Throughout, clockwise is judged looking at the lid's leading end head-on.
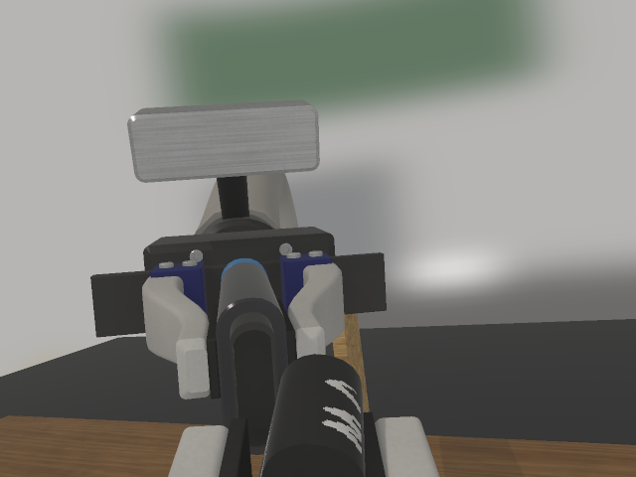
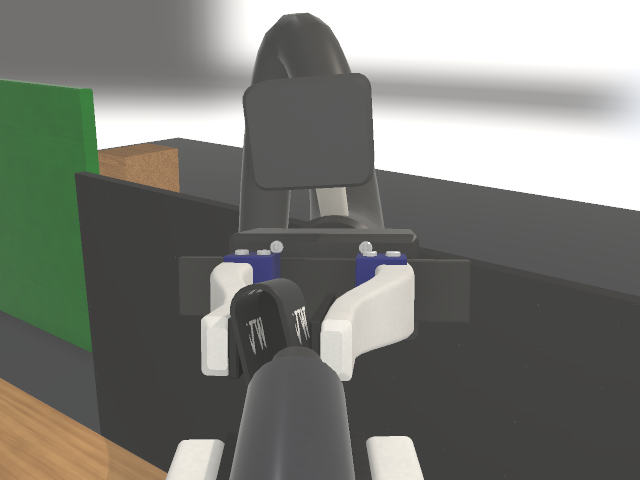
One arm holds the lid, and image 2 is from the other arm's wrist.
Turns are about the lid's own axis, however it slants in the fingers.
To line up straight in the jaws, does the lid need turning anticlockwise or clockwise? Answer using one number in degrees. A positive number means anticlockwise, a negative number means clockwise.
-14
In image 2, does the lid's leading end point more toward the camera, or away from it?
Toward
